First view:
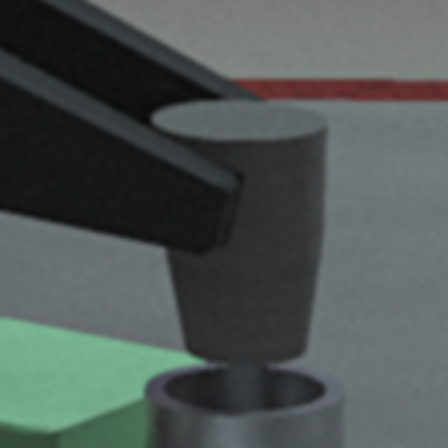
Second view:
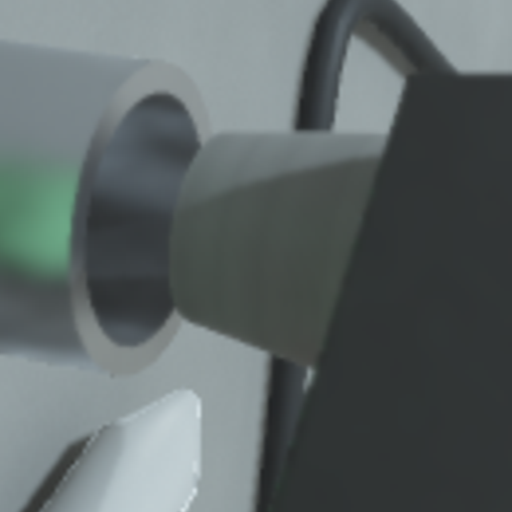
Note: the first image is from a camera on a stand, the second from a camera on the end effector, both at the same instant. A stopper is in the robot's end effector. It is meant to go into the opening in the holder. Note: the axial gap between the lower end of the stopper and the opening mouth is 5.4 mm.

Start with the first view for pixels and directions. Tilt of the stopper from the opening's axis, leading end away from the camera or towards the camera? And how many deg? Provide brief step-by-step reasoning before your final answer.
If it were straight, the stopper would be seen about 74° from end-on
It's seen about 72° from end-on
Its rear end leans 74 - 72 = 2° towards the camera, so its leading end points away from the camera
=> 2° away
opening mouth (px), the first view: (245, 388)
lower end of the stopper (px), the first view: (246, 348)
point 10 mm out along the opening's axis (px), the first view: (244, 314)
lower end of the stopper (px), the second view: (210, 227)
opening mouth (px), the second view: (149, 221)
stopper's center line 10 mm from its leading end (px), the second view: (326, 249)
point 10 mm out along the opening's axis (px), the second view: (262, 239)
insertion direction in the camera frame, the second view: [-0.96, -0.17, 0.22]
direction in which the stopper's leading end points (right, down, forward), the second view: [-0.96, -0.19, 0.19]
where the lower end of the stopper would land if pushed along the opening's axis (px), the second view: (149, 217)
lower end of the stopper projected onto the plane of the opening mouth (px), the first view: (247, 388)
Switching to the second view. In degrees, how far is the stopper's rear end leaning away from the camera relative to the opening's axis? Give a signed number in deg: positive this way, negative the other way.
1
